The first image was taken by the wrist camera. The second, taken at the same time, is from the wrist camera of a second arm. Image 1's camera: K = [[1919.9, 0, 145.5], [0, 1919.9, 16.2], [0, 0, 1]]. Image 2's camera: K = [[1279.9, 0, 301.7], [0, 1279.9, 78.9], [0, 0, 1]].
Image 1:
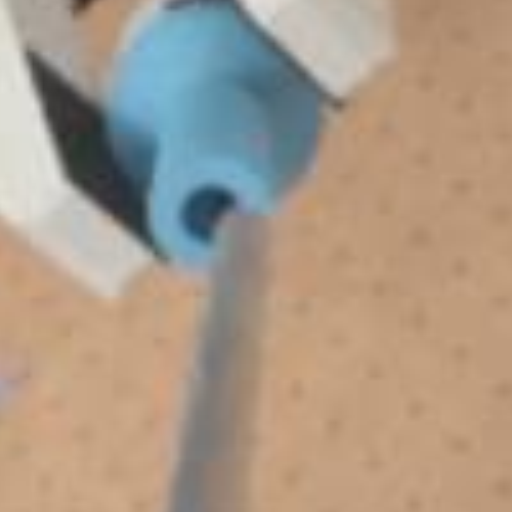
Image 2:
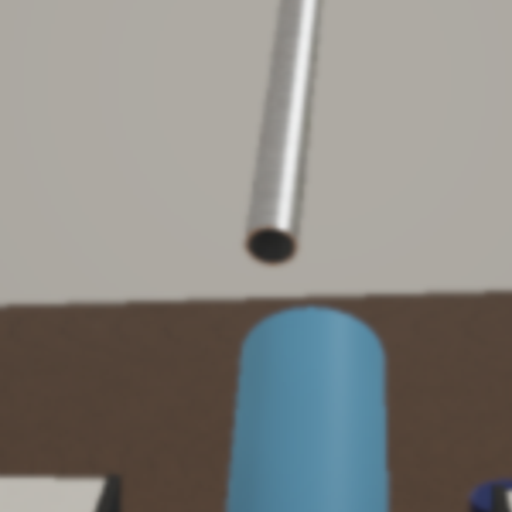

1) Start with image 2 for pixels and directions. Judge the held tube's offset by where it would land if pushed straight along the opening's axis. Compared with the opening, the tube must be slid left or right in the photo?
Right

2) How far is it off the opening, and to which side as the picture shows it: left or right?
4.3 mm to the left

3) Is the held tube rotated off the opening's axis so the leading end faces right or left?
Left

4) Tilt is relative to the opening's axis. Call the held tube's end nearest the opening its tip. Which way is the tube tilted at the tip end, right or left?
Left

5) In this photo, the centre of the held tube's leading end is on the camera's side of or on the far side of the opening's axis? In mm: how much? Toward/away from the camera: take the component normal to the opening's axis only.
Far side, 0.3 mm

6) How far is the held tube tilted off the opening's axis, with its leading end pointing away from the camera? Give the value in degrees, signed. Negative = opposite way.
2

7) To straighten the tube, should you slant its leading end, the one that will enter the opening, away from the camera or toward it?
toward
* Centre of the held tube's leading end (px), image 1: [244, 233]
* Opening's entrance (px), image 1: [211, 215]
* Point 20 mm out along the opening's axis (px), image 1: [207, 284]
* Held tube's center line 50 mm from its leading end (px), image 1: [211, 473]
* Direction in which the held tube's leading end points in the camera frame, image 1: [0.09, -0.20, 0.98]
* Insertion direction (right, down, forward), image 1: [0.05, -0.20, 0.98]
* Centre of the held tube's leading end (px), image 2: [271, 246]
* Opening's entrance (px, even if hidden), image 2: [312, 359]
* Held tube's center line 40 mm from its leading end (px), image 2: [299, 14]
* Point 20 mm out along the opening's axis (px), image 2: [317, 207]
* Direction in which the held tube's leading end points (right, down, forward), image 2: [-0.07, 0.59, -0.81]
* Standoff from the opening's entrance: 14.4 mm
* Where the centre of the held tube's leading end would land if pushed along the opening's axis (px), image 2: [262, 359]
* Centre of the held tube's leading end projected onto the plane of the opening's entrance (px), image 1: [244, 187]

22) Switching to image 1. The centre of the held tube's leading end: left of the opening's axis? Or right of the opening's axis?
Right

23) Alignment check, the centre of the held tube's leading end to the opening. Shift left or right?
Left

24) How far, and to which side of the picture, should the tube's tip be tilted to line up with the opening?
3° to the left

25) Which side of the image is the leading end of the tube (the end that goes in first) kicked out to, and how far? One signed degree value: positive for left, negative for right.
-3°
